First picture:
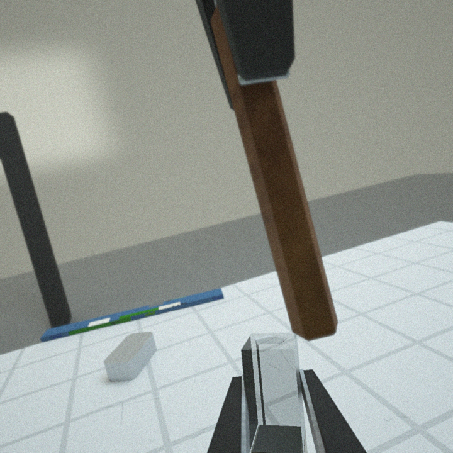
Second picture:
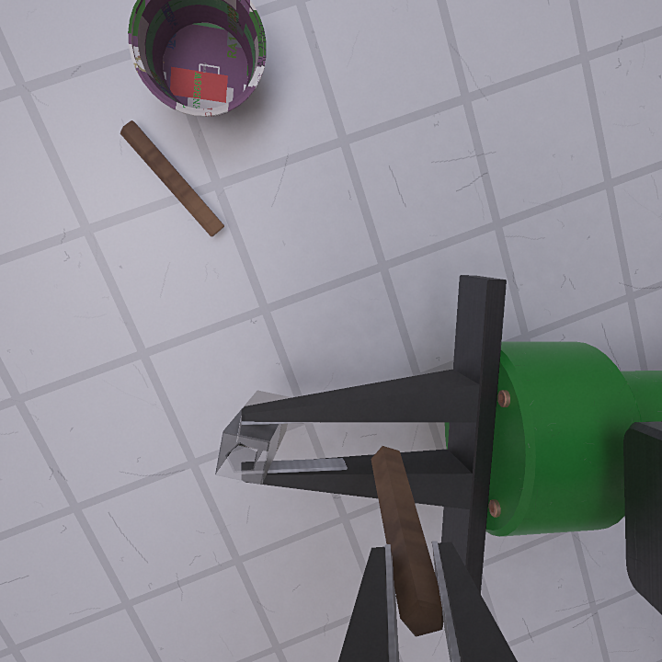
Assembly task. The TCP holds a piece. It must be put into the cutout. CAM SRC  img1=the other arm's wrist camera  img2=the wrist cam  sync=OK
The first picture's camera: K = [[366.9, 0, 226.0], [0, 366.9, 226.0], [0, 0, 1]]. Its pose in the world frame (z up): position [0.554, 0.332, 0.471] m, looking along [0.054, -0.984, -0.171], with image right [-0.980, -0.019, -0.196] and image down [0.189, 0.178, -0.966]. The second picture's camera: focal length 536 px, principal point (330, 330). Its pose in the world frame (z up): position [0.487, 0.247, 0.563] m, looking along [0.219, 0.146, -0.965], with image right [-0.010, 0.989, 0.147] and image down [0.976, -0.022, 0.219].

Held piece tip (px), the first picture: (317, 332)
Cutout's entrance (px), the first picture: (270, 339)
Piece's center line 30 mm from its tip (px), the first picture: (268, 141)
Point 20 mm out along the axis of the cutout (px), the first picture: (263, 262)
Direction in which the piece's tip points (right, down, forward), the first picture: [0.26, 0.97, 0.04]
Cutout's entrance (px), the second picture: (242, 458)
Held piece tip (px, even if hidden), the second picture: (386, 457)
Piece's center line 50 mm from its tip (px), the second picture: (424, 618)
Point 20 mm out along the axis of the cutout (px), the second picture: (223, 488)
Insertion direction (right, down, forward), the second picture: [0.05, -0.12, 0.99]
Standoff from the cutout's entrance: 11.8 mm
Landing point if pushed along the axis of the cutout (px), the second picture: (384, 442)
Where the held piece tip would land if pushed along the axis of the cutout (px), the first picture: (324, 409)
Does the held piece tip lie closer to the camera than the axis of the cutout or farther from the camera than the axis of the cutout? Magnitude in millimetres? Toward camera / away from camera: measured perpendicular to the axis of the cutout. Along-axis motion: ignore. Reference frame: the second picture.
Closer, 14.9 mm
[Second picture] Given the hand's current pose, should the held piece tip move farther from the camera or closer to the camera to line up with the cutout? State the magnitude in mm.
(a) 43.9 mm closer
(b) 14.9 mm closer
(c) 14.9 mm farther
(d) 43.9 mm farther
c
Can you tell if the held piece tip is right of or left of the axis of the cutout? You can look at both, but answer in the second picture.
Right
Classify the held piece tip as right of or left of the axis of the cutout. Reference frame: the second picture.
Right
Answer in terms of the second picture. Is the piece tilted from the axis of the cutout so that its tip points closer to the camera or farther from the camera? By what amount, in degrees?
Closer, 8 deg
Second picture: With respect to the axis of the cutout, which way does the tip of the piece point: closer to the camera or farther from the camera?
Closer
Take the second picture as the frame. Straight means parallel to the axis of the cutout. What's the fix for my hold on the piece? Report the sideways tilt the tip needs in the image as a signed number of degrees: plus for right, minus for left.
7°
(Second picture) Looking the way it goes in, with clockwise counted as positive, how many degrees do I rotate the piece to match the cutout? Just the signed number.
+10
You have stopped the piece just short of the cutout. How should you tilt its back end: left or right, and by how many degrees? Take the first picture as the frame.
Right, 9°
